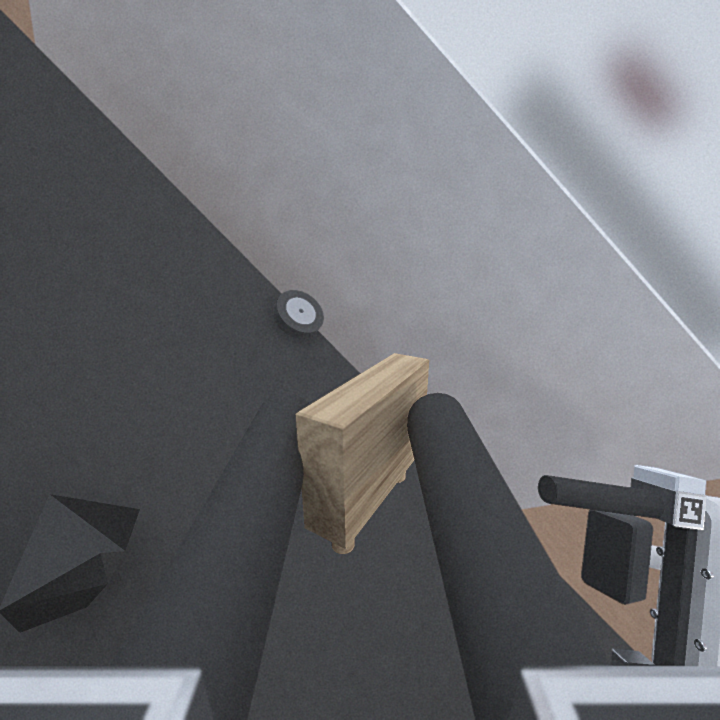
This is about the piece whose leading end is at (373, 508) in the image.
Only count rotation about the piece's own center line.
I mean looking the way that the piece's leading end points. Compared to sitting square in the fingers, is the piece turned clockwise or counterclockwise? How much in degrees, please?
31° clockwise
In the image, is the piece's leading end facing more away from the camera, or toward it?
away
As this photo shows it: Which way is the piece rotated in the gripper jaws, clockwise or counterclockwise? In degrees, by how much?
31° clockwise
